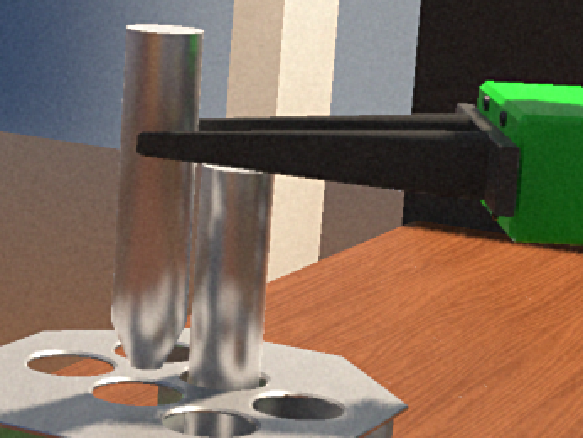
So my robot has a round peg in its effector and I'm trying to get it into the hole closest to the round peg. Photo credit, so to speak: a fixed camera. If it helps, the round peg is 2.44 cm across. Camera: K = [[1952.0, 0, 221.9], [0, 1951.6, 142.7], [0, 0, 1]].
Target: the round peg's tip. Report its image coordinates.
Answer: [146, 365]
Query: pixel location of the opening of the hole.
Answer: [137, 391]
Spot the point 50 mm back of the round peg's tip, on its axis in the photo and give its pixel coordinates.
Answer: [154, 213]
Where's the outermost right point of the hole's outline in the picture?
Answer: [182, 394]
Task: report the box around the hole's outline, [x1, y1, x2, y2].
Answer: [91, 378, 182, 404]
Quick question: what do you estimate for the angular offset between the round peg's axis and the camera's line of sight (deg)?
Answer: 74°
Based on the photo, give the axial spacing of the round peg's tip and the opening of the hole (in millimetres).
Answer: 9 mm
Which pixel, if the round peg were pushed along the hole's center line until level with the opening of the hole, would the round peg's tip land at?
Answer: [144, 392]
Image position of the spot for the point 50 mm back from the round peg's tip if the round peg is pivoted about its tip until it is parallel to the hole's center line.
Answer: [155, 213]
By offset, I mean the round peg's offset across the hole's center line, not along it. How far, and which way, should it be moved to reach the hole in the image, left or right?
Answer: 2 mm left
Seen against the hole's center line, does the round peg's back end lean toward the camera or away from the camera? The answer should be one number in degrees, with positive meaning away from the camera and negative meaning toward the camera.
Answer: 0
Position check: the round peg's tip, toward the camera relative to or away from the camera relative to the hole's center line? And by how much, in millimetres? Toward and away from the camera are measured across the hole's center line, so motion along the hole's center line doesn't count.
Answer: toward, 1 mm
